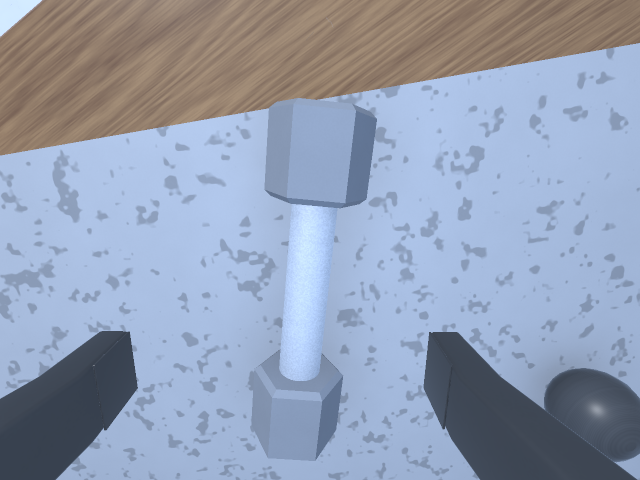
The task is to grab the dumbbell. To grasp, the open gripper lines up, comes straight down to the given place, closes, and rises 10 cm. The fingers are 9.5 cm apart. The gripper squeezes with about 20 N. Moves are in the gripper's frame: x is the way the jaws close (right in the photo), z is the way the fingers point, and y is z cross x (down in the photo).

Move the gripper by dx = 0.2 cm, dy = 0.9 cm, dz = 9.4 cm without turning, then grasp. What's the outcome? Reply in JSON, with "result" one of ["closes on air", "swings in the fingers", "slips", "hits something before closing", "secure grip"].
{"result": "secure grip"}

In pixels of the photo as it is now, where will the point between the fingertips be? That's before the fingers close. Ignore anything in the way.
[299, 280]
